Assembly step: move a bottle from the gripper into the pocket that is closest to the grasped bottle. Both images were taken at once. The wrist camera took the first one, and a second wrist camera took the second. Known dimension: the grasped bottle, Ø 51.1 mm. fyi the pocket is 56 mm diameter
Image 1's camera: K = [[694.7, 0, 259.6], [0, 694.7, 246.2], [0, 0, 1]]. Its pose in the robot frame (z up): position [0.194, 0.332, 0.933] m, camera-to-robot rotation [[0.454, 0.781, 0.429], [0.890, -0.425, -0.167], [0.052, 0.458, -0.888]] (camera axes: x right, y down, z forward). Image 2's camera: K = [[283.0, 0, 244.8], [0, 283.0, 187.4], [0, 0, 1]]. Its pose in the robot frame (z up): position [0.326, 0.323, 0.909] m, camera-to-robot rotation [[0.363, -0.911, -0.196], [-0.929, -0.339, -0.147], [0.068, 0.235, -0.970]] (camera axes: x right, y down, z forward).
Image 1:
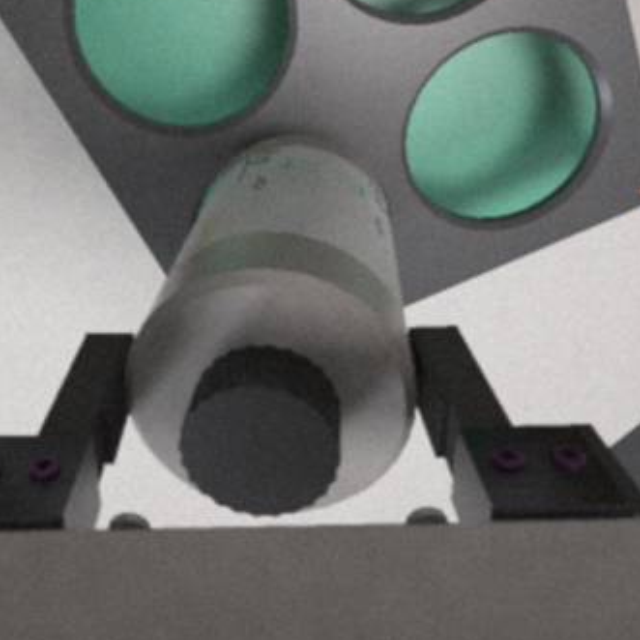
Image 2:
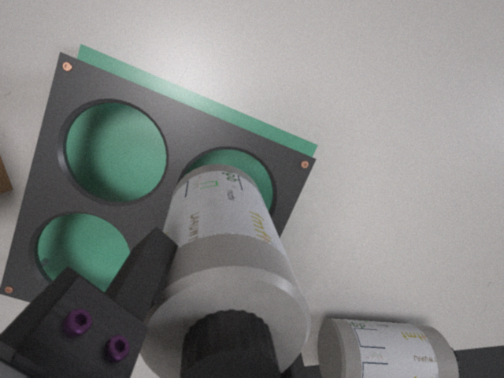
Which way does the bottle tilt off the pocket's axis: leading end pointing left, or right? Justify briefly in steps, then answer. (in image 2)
Leading end at (217, 205)
50 mm back along its center line: (221, 258)
If it were straight, that would be at (213, 241)
The difference has a component of 8.4 px right
At about 2.45 px/mm, that's 8.4 / 2.45 = 3.4 mm
Its tail end leans asin(3.4 / 50) = 4° that way, so its leading end points left
So: left
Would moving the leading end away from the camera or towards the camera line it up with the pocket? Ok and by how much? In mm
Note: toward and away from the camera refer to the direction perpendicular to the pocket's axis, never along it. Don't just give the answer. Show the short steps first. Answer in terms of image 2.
Image 2: leading end at (217, 205), pocket at (226, 197)
Image 1: leading end at (297, 220), pocket at (291, 233)
Let g be the gap along the axis, d the offset away from image 2's camera, and s the offset to the right in image 2
s ≈ -5.6 mm
In image 2 it looks 4.3 mm out along the axis: 0.27 g + 0.96 d + 0.06 s = 4.3
In image 1 it looks -3.5 mm out along the axis: 0.45 g - 0.75 d + 0.49 s = -3.5
Solving: g = 4.3 mm, d = 3.6 mm
So: 3.6 mm towards
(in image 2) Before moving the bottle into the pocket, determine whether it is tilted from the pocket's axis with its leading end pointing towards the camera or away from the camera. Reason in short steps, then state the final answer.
If it were straight, the bottle would be seen about 17° from end-on
It's seen about 26° from end-on
Its tail end leans 26 - 17 = 9° away from the camera, so its leading end points towards the camera
So: towards
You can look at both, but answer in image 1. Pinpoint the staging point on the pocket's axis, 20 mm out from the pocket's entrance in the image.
(298, 266)
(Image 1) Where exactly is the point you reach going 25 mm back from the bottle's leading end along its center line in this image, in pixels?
(292, 255)
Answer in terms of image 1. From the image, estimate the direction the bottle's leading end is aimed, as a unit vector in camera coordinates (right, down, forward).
[0.11, -0.40, 0.91]
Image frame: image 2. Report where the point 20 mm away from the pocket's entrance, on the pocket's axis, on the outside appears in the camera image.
(227, 207)
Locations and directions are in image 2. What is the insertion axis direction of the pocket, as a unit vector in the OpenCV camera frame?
[-0.07, -0.24, 0.97]
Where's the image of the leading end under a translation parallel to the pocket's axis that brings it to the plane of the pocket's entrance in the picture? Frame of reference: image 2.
(217, 202)
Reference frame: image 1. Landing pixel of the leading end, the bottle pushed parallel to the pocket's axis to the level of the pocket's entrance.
(296, 213)
